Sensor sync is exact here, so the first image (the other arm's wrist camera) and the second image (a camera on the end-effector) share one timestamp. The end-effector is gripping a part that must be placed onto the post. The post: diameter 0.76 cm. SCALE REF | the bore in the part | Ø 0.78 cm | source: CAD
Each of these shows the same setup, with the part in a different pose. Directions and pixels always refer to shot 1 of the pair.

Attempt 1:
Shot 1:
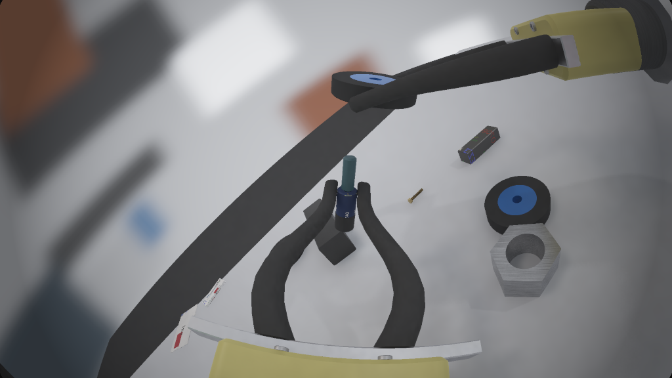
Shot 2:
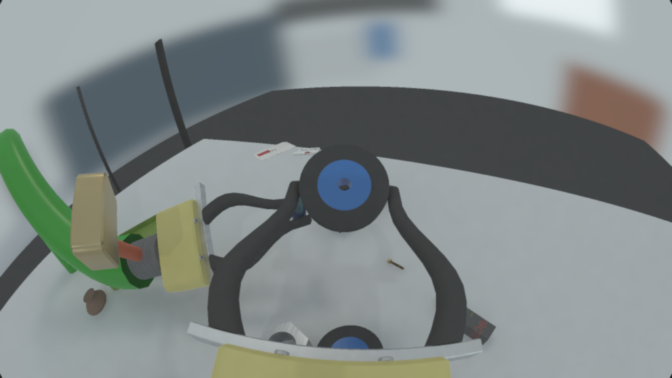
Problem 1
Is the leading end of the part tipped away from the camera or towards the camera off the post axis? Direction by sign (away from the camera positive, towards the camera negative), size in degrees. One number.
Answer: 9.0
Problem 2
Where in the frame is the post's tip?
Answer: (350, 156)
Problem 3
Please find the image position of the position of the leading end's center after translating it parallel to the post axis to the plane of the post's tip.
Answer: (368, 144)

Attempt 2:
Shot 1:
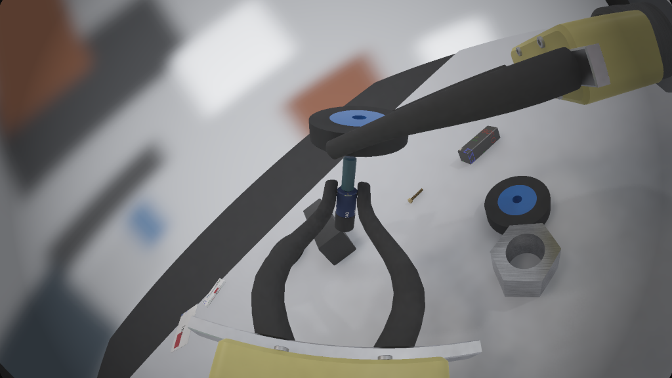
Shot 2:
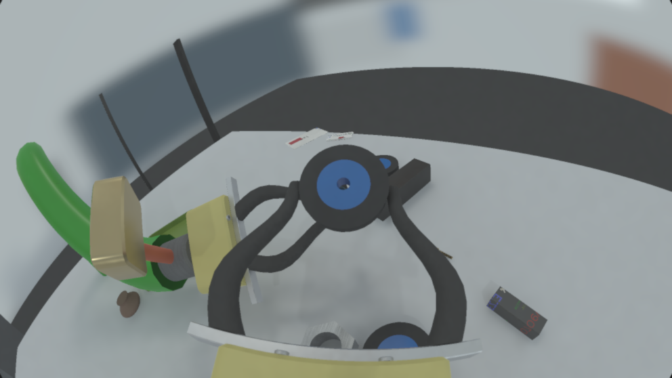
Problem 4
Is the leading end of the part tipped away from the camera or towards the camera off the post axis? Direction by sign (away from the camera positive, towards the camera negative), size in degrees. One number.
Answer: 5.2
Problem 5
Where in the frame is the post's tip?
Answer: (350, 156)
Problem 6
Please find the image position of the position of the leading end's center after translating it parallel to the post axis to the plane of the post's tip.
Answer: (357, 156)

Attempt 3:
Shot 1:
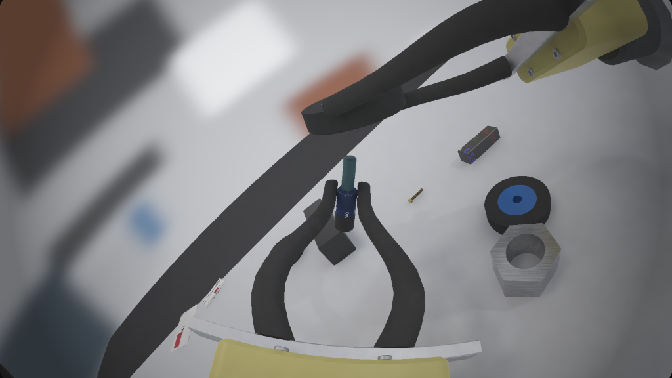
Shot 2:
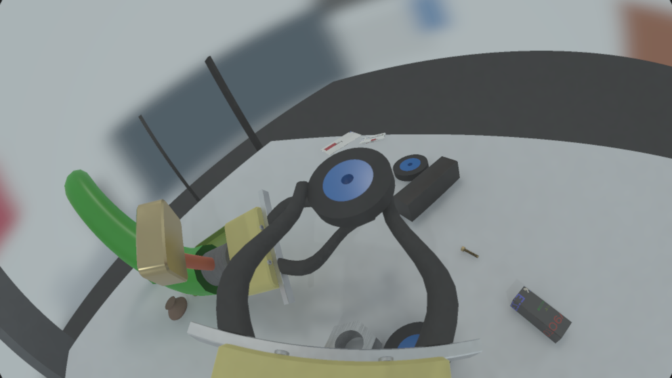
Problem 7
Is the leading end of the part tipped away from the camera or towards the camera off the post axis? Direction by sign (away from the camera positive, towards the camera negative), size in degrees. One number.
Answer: 3.3
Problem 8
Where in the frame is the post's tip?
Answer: (350, 156)
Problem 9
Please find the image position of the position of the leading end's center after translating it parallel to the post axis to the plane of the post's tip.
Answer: (353, 157)
